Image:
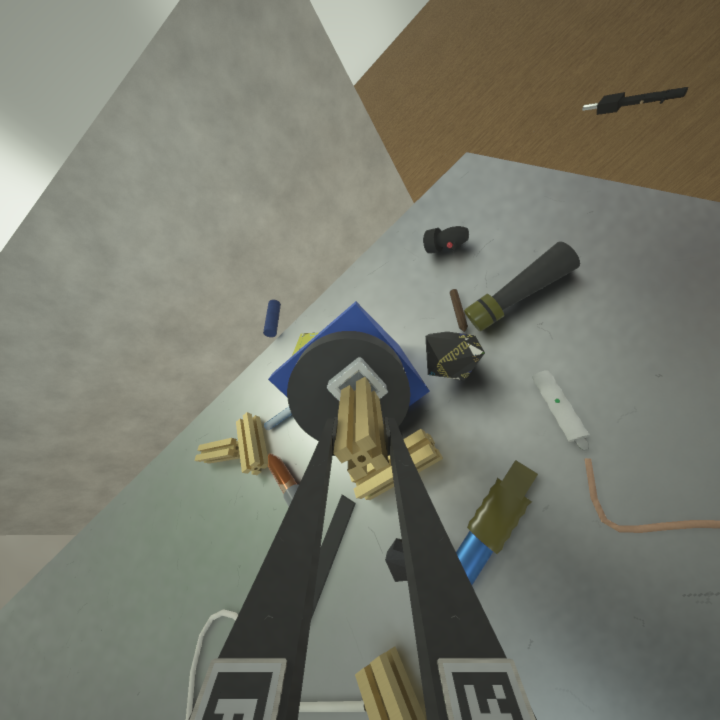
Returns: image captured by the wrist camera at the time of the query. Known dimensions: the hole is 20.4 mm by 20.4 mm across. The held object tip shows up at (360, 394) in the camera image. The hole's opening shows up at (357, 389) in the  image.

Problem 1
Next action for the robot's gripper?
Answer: Twist the held object 9° counterclockwise, as seen from its back end. Shift the held object 2.1 mm left and 1.5 mm to the near side. Then slide it straight in.
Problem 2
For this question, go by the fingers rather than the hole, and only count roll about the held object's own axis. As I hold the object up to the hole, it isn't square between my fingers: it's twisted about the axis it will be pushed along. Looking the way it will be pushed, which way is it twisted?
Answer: Counterclockwise
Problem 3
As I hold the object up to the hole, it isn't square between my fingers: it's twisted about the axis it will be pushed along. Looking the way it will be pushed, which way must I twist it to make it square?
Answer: Clockwise
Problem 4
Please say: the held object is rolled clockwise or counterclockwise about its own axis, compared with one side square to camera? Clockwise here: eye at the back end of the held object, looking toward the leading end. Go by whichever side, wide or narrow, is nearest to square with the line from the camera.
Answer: counterclockwise
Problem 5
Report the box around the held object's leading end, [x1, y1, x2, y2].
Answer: [341, 376, 379, 410]
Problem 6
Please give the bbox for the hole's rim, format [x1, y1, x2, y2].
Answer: [337, 371, 377, 407]
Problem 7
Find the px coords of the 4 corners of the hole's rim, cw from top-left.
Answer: (337, 388), (358, 371), (377, 391), (355, 407)
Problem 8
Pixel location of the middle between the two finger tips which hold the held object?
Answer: (361, 426)
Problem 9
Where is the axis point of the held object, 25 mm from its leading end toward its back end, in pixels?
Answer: (360, 412)
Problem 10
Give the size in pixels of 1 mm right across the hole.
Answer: 1.4
